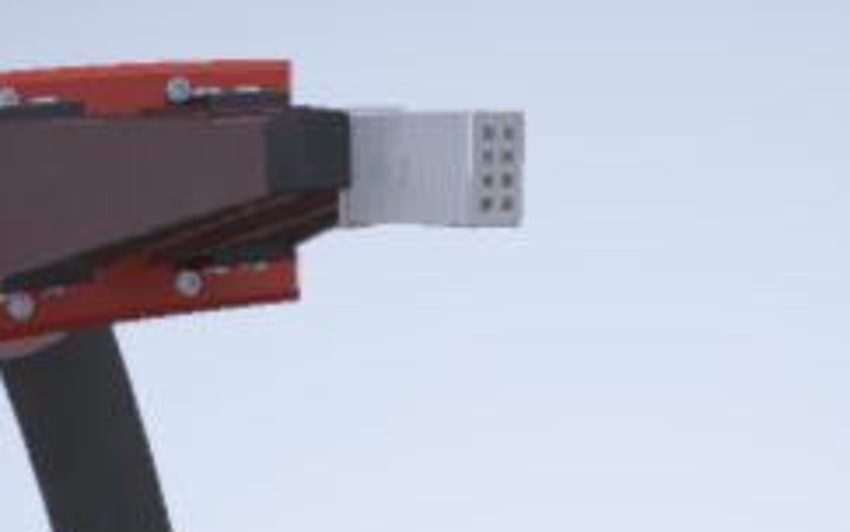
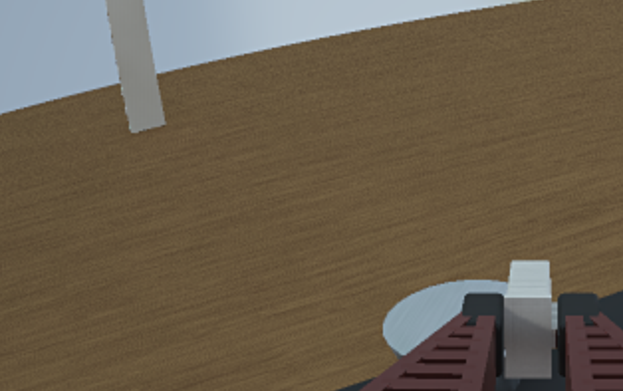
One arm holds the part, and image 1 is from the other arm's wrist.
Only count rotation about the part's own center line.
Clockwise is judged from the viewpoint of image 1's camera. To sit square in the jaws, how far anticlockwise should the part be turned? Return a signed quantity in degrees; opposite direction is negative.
0
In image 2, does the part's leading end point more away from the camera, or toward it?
away
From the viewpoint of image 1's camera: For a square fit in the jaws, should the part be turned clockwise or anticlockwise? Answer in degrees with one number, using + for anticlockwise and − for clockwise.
0
